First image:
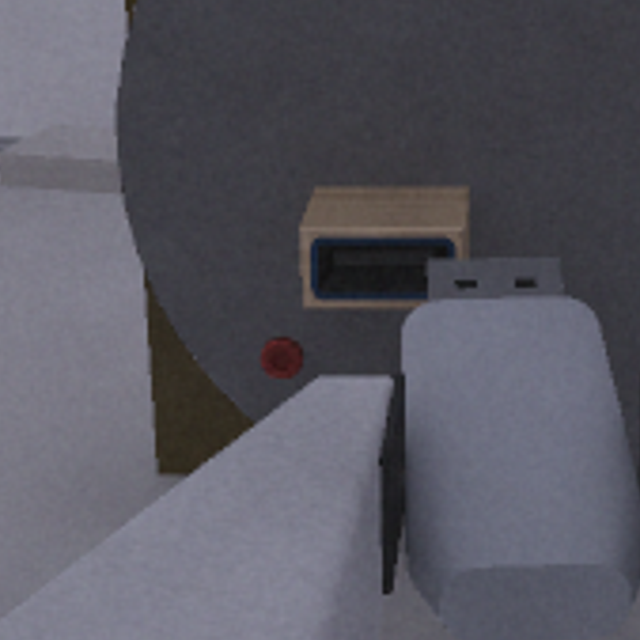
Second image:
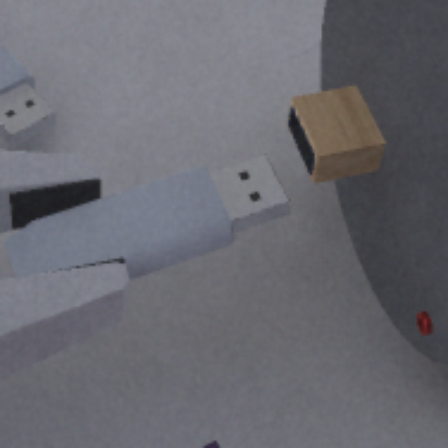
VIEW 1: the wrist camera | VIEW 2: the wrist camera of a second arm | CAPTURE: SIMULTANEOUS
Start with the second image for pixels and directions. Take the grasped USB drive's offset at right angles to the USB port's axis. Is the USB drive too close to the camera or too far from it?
Too close

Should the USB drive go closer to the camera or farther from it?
Farther

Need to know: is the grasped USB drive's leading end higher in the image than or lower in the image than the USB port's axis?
Lower

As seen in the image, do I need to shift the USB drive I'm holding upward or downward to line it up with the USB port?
upward

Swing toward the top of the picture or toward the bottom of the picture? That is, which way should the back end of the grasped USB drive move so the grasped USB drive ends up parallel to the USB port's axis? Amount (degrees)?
Up, 7°

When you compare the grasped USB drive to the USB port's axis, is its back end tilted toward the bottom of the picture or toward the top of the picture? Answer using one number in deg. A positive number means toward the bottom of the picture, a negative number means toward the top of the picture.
7

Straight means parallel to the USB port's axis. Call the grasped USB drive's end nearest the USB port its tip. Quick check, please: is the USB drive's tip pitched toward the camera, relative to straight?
Yes

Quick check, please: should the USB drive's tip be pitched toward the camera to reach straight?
No
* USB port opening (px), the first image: x=383, y=269
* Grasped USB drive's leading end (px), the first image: x=492, y=279
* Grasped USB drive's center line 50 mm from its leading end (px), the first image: x=534, y=591
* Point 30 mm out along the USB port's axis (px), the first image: x=357, y=385
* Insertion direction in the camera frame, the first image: [0.00, -0.32, 0.95]
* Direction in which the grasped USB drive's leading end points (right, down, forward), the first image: [-0.07, -0.42, 0.91]
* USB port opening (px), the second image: x=301, y=140
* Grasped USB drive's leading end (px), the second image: x=277, y=183
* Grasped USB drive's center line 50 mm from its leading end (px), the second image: x=22, y=270
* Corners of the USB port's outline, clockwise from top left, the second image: x=292, y=108, x=313, y=155, x=310, y=172, x=289, y=125
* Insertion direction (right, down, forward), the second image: [0.95, -0.20, 0.25]
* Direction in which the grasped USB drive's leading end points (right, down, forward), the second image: [0.93, -0.32, 0.21]
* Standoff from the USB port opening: 8.8 mm
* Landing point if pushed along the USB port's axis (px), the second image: x=320, y=175
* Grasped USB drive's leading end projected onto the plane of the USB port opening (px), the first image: x=493, y=250

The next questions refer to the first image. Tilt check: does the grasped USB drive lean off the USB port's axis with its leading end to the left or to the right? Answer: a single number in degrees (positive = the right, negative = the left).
-5

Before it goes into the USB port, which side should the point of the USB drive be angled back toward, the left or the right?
It should be angled back toward the right.

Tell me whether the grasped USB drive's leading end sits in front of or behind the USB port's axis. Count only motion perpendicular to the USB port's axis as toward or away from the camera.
In front

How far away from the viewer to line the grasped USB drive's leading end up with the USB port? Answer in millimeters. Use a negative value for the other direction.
3.4

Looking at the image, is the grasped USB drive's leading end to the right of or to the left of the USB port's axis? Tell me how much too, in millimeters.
Right, 10.3 mm

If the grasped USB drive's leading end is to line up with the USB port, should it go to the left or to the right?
Left
